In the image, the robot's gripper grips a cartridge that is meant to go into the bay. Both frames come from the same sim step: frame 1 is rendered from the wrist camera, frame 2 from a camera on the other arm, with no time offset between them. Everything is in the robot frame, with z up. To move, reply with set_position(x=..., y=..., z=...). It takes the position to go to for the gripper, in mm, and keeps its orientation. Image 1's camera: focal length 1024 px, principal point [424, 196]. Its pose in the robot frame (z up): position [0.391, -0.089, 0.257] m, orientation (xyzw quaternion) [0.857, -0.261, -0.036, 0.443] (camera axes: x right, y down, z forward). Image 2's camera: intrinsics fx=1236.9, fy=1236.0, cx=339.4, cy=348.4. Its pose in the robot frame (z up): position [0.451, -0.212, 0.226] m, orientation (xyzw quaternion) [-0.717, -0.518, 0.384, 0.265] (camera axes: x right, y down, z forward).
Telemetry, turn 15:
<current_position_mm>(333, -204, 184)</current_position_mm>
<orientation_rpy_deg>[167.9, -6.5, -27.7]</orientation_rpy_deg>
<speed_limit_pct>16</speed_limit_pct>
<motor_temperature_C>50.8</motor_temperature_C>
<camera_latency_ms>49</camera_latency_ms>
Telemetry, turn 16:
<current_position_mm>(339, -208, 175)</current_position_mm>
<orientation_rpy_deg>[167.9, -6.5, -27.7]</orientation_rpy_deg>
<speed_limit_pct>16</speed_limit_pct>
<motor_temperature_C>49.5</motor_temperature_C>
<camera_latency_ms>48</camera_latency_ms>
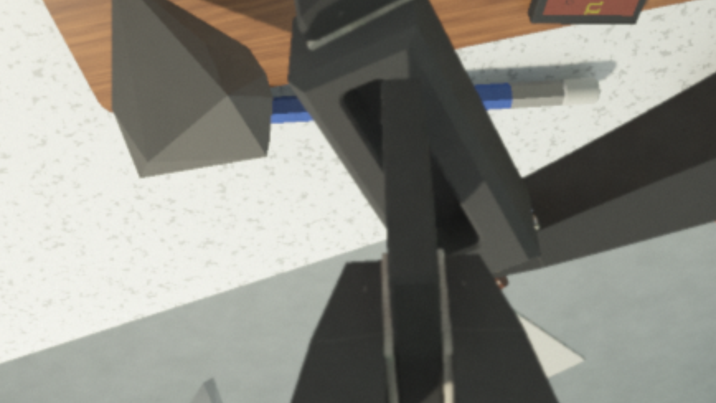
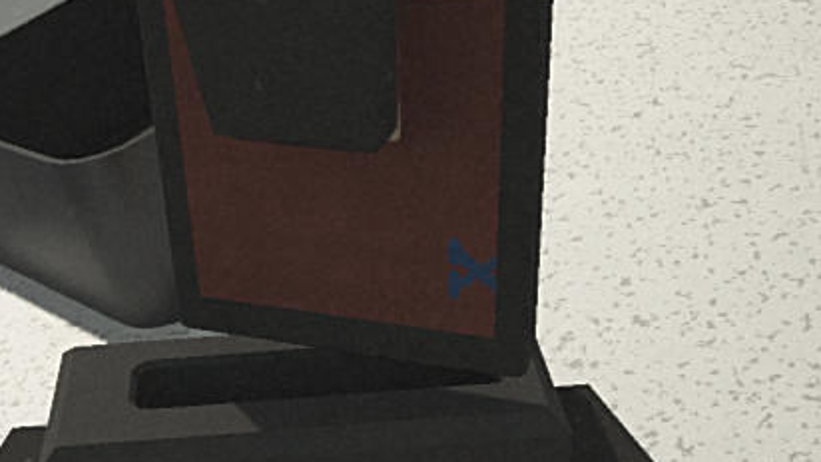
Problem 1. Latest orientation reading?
[167.9, -6.5, -27.7]

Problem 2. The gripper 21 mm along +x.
set_position(x=360, y=-208, z=175)

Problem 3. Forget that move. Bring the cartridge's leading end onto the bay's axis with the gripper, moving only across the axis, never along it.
set_position(x=339, y=-212, z=176)

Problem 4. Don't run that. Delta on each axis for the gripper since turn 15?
(6, -4, -9)
